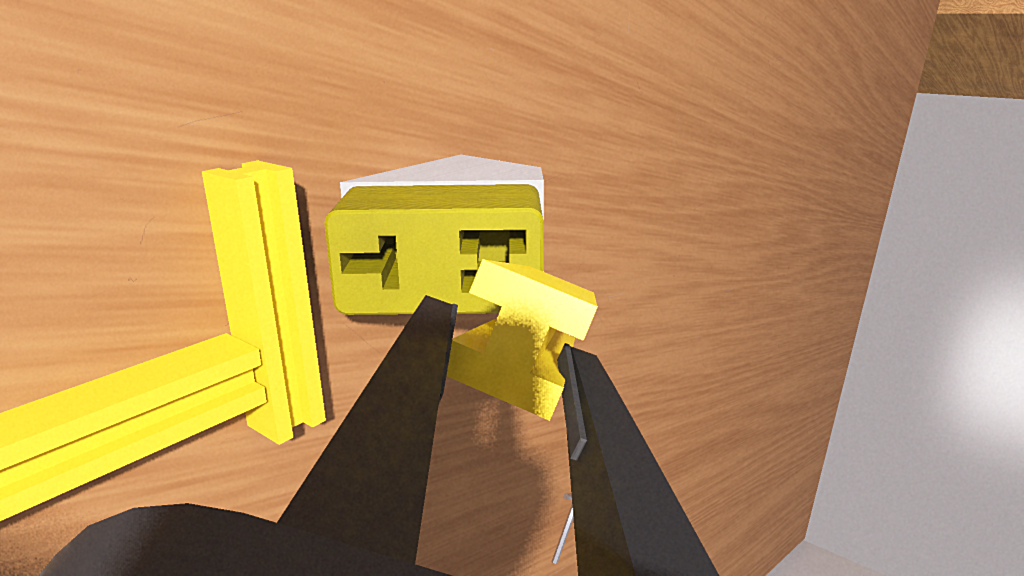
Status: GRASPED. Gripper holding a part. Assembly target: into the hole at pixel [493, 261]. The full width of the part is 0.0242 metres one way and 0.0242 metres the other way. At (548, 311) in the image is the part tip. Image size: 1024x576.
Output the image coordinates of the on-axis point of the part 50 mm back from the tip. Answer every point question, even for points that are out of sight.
(538, 319)
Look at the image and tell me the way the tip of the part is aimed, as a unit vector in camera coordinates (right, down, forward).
[0.11, -0.02, 0.99]
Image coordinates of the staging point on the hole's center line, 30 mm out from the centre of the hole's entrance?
(491, 288)
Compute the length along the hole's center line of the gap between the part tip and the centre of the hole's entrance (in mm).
49.5 mm
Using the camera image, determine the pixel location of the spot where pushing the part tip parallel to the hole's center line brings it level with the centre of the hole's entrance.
(542, 264)
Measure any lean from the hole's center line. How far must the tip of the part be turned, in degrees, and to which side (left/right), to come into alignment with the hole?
6 degrees, left
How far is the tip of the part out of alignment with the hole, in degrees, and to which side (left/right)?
6 degrees, right
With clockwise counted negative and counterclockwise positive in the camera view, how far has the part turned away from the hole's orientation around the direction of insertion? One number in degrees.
-22°
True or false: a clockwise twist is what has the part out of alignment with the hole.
True
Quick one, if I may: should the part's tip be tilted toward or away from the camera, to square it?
Toward
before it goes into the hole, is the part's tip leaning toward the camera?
no
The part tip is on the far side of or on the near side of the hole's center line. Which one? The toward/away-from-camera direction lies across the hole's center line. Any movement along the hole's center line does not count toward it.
Far side
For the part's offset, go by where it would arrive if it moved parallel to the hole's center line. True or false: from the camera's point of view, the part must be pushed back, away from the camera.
False
